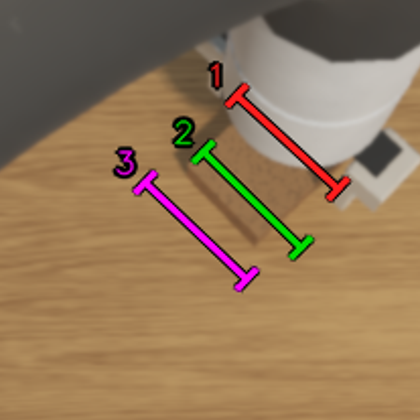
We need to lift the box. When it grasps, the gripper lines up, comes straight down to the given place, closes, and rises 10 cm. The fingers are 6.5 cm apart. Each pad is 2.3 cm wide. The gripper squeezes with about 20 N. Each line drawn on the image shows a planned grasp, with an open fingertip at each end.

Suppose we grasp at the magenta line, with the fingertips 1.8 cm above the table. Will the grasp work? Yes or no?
No
